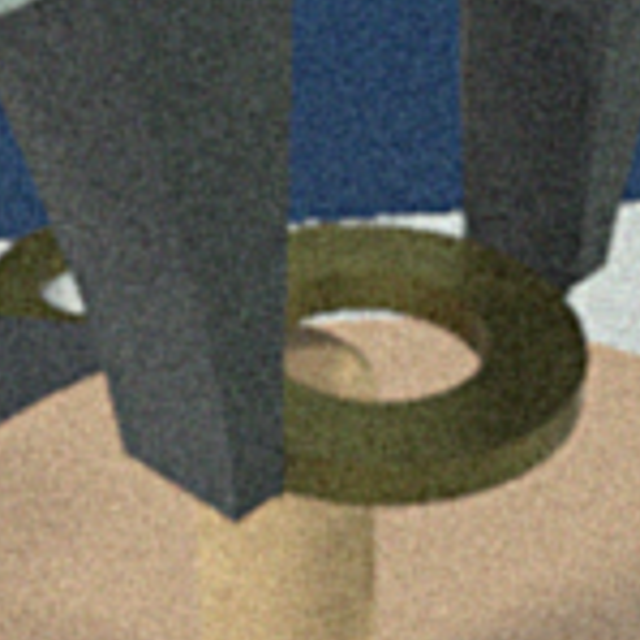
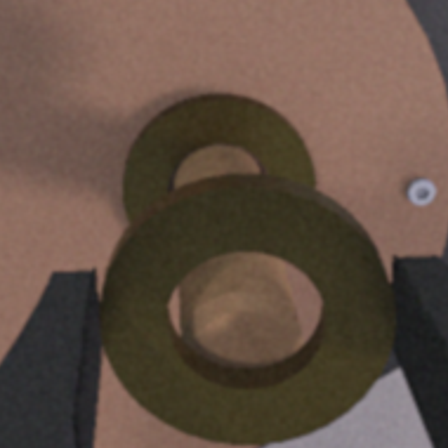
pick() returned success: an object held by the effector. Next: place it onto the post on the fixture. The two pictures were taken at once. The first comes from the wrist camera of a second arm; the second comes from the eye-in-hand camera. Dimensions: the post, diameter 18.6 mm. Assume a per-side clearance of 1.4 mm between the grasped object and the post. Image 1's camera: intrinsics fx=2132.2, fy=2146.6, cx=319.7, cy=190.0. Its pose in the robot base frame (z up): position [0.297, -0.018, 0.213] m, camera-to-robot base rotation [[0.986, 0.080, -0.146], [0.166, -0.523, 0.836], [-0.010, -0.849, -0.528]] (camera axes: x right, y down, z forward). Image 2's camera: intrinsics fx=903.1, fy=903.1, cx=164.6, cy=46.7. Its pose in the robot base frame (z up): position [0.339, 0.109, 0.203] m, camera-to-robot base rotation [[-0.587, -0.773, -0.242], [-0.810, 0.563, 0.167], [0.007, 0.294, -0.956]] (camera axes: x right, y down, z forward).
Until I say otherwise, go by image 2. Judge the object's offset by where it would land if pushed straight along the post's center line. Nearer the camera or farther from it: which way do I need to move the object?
Farther from it.

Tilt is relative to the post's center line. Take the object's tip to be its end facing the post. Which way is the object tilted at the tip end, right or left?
Right

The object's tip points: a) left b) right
b

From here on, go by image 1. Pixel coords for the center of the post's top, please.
(281, 365)

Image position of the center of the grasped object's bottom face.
(370, 375)

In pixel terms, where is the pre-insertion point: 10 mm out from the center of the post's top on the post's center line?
(279, 280)

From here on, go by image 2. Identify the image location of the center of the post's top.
(242, 353)

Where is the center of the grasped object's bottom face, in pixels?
(244, 303)

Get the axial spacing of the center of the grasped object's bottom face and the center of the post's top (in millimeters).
4.8

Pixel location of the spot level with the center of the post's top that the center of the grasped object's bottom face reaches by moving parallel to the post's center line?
(241, 284)

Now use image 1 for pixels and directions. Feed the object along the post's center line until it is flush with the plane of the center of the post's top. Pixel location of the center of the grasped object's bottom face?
(370, 415)

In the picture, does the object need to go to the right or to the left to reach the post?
It needs to go to the left.

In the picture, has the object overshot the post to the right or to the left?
It has overshot to the right.
